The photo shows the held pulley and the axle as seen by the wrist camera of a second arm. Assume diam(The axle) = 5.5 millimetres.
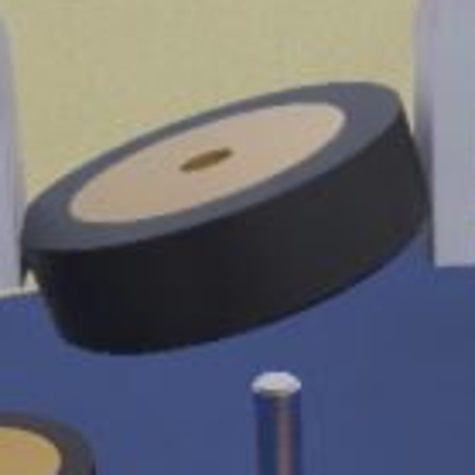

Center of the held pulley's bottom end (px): [243, 263]
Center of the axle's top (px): [276, 381]
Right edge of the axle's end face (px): [295, 380]
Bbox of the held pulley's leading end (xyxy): [57, 182, 433, 358]
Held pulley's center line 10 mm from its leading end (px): [213, 179]
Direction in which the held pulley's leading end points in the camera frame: [0.29, 0.83, 0.47]
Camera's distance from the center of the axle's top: 19.6 cm
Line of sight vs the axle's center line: 62.2 degrees
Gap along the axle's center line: 15.6 mm
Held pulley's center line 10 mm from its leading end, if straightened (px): [239, 177]
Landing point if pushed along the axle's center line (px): [250, 389]
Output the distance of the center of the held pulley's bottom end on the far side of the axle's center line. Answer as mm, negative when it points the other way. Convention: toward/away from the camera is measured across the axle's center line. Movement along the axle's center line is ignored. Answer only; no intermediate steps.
-1.7
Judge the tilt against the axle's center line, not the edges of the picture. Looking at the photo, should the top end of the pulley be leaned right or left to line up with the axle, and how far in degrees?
Right, 16.2°
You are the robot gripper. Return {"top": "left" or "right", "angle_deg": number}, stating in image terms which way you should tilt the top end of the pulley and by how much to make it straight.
{"top": "right", "angle_deg": 16.2}
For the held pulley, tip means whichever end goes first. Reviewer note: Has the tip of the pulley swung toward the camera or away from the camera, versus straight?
The tip has swung 5.0° toward the camera.
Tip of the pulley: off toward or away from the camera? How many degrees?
Toward, 5.0°
